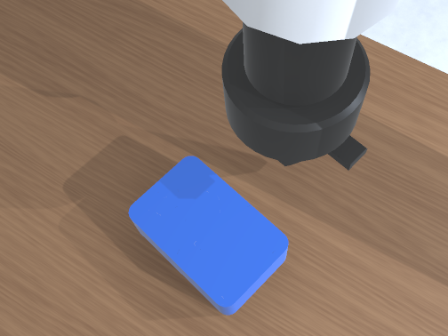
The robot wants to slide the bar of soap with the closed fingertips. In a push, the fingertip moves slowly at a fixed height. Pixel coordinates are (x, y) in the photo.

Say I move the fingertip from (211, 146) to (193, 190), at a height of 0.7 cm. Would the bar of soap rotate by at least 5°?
Yes.

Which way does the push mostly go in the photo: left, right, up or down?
down
